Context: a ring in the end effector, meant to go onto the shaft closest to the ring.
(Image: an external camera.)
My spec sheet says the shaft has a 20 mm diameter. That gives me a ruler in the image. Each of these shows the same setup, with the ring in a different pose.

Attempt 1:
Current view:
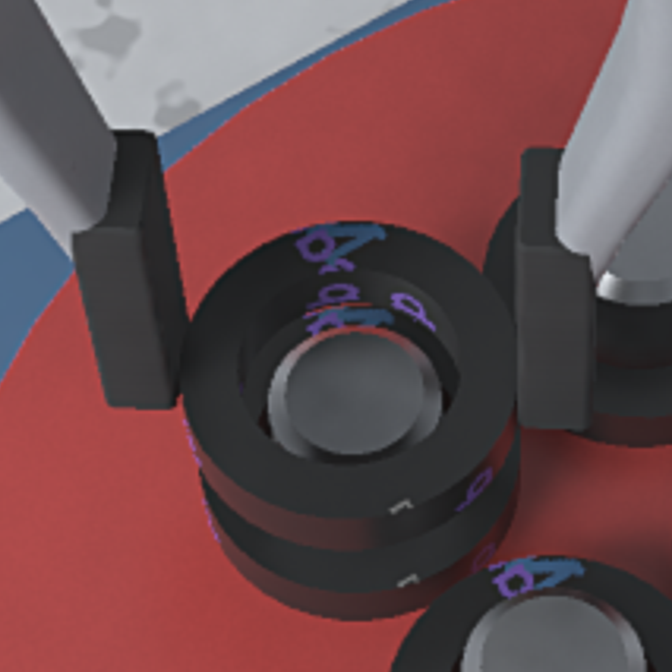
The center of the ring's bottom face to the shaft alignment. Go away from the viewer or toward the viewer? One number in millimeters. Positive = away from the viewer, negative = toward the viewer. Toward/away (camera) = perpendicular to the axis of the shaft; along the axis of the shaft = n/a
1.9

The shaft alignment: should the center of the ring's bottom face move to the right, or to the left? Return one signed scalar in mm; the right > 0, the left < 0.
0.3

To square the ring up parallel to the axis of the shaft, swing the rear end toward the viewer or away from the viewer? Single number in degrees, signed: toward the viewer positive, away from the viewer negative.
-0.1
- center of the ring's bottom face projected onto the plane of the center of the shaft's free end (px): (353,407)
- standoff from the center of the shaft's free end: 1.8 mm

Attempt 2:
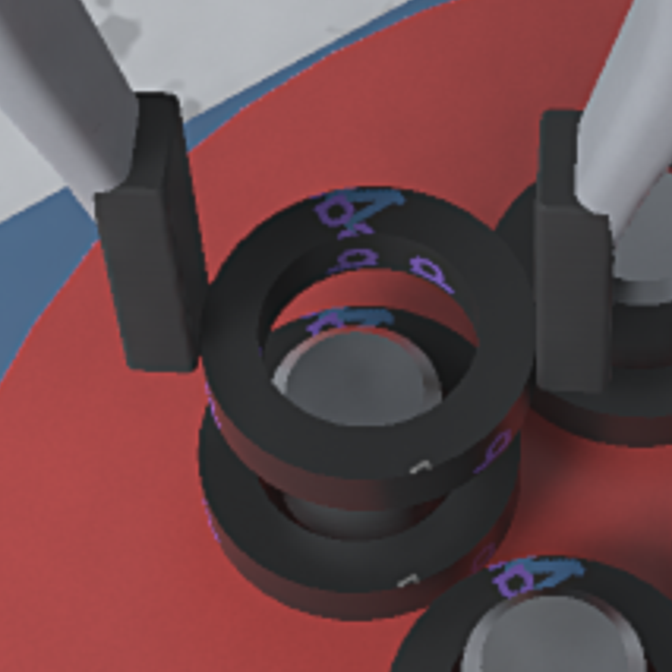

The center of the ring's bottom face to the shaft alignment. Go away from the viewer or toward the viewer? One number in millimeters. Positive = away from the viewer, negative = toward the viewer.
-2.6

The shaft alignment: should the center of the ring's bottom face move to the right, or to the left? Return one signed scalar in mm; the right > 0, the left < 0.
-2.3

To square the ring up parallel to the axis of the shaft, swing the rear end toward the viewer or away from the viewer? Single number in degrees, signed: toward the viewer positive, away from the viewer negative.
0.0
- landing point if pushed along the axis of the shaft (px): (372,370)
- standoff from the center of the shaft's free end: 1.8 mm

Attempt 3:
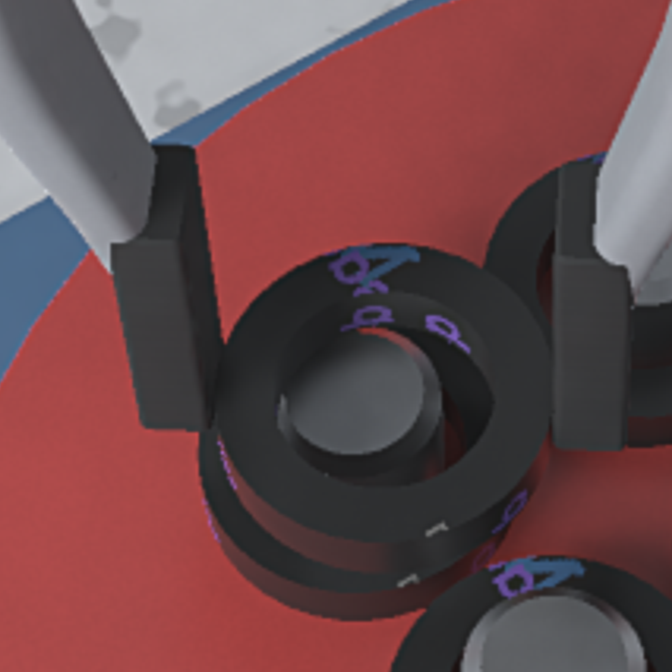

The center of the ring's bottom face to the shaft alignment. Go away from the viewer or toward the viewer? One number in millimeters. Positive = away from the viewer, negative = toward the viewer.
4.3

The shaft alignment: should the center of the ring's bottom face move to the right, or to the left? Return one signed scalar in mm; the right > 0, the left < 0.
-3.5

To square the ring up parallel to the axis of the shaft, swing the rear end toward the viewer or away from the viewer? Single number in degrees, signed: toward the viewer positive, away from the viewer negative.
0.0
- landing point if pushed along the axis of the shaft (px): (387,422)
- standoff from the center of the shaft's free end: 0.1 mm

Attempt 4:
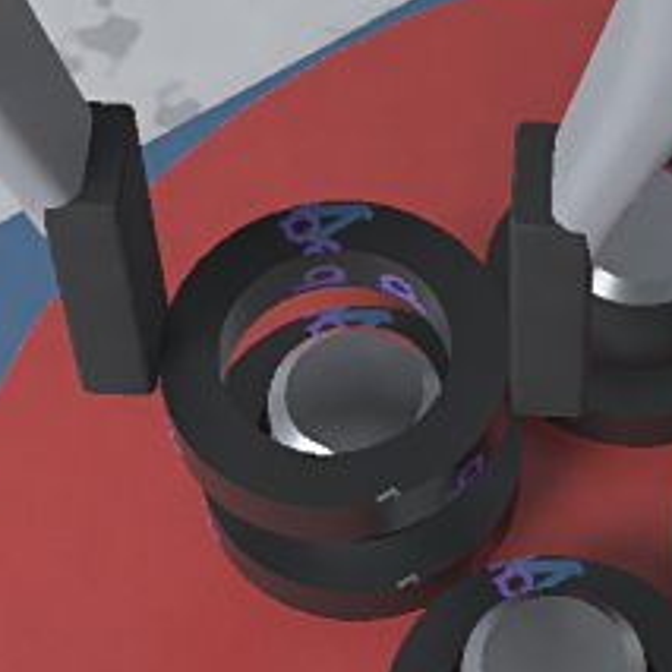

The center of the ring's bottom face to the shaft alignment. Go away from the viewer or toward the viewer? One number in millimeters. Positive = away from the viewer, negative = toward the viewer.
7.2

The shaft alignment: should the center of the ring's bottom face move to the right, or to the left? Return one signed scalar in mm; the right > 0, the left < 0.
1.6

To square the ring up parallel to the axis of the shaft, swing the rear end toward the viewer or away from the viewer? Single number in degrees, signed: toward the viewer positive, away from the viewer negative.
0.3
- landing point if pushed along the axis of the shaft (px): (345,449)
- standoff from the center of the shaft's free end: 14.8 mm

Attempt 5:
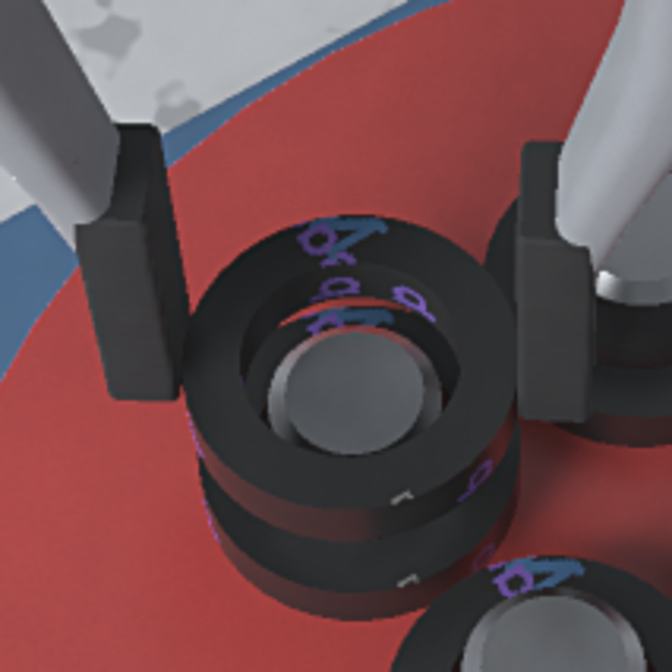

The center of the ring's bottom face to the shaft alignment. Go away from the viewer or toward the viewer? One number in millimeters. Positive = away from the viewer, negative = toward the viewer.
0.0

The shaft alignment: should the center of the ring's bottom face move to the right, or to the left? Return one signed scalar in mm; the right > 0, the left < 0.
0.0

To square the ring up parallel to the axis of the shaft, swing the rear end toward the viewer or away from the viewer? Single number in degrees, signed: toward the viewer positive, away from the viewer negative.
0.0
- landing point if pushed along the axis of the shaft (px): (354,392)
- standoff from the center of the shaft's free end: 0.1 mm

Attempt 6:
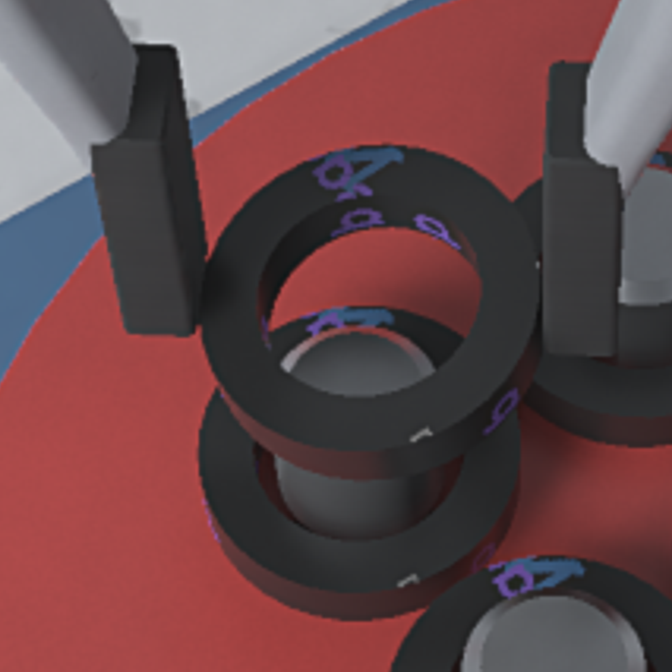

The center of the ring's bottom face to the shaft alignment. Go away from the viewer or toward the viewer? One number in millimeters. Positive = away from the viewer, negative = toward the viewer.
-2.3

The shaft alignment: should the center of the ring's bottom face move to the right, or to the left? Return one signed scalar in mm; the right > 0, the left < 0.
-3.5

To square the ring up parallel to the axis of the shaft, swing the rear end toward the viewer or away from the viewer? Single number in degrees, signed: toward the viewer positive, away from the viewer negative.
-2.4
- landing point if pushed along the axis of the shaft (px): (382,371)
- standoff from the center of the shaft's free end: 10.5 mm

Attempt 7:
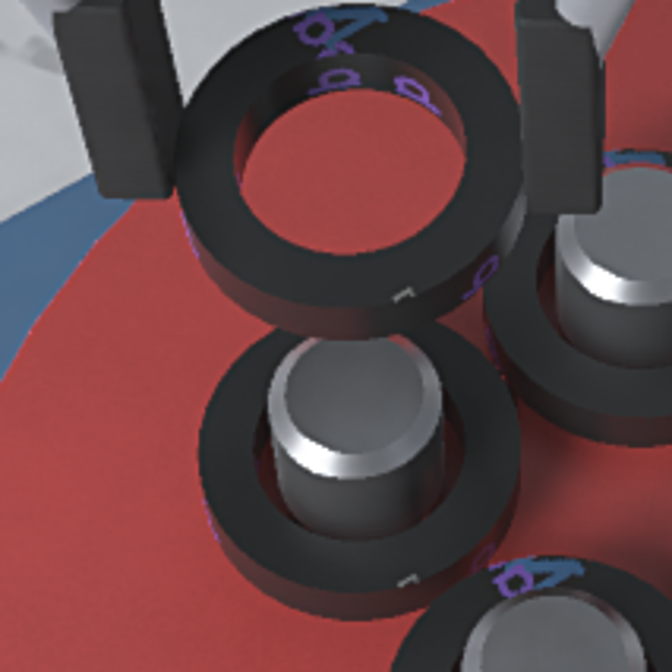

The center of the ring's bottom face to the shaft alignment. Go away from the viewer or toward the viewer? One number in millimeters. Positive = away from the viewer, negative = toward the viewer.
-10.9

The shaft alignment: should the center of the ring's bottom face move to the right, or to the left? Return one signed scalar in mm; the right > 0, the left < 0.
-2.2

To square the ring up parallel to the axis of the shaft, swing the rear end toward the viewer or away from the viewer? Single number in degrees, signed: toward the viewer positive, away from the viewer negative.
-2.9
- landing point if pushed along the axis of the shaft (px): (365,308)
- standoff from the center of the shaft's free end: 26.1 mm

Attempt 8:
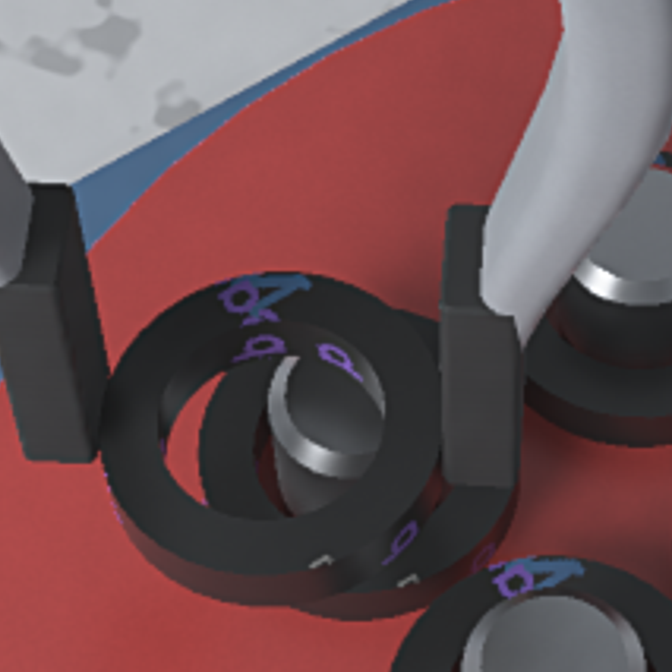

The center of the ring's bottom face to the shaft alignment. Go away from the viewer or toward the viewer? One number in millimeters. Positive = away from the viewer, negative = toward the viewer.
9.0

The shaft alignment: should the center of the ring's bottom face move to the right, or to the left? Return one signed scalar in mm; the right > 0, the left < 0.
9.4

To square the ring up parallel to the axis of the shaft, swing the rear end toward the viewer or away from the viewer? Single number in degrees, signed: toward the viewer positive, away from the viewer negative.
1.3
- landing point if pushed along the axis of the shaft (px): (280,472)
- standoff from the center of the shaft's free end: 4.5 mm
